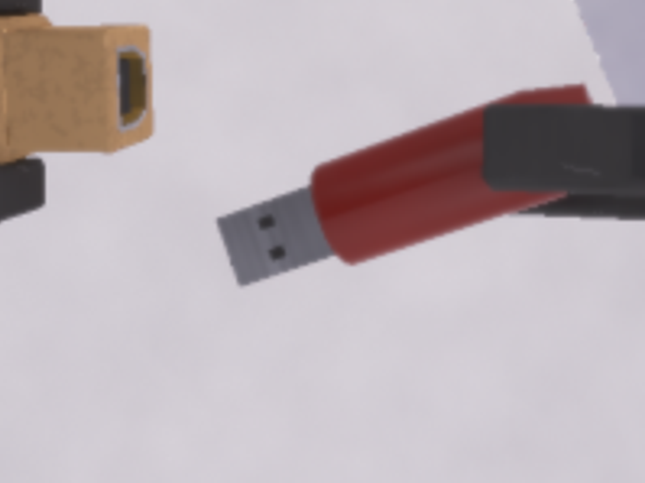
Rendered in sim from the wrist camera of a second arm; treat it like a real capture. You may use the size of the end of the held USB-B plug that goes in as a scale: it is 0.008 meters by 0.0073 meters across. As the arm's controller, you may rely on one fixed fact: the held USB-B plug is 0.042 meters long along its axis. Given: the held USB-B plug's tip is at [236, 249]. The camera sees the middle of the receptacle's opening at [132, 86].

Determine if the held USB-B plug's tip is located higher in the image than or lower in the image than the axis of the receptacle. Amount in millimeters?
18.3 mm lower
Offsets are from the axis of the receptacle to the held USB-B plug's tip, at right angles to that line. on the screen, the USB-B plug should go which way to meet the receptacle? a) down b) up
b
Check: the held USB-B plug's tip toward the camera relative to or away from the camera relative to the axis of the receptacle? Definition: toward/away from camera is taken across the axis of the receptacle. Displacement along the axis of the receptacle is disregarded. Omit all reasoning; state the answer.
Away
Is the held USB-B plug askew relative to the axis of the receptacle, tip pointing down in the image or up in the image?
Down
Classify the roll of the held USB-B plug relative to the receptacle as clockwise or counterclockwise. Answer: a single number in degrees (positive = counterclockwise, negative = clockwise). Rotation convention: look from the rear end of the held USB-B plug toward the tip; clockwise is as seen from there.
-6
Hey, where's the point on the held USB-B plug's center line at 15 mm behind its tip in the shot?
[357, 206]
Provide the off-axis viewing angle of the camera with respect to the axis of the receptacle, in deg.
67
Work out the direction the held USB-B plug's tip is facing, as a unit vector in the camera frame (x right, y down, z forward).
[-0.87, 0.36, 0.33]
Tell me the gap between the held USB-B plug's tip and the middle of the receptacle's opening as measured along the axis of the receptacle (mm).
12.3
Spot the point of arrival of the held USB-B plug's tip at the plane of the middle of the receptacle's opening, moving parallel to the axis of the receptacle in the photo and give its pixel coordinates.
[136, 244]
